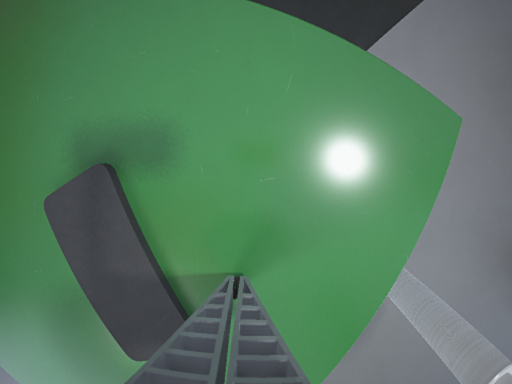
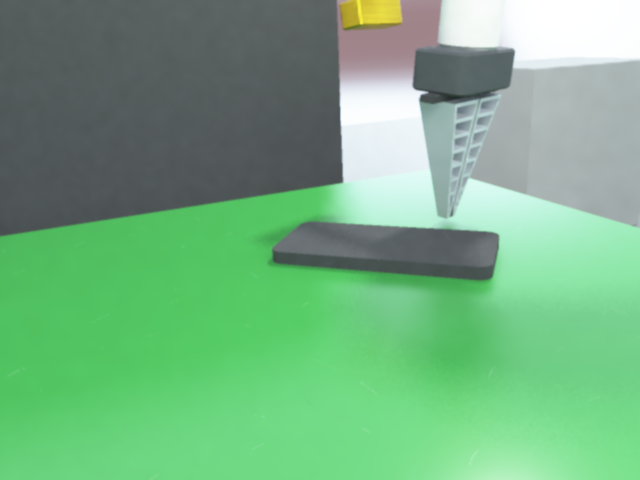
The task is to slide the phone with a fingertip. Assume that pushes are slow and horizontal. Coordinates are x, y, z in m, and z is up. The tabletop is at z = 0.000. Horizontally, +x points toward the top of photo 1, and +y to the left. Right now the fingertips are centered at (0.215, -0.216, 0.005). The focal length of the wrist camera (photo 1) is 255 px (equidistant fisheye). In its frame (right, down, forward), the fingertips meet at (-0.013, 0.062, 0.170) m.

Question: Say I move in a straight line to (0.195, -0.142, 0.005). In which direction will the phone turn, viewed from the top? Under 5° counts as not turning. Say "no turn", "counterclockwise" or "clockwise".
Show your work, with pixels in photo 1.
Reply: The push goes from (237, 281) to (143, 298).
In photo 1, it goes mostly left.
The center of mass is at (116, 277).
The push's line passes below the center of mass.
Pushing left, below the center of mass, turns it clockwise.
Answer: clockwise
